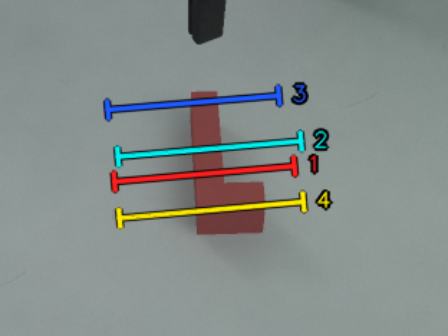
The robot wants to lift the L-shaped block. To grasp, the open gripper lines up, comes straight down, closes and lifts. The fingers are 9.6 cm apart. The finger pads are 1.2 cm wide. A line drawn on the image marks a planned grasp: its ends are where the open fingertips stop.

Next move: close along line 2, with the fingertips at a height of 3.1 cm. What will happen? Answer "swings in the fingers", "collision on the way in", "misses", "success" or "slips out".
misses
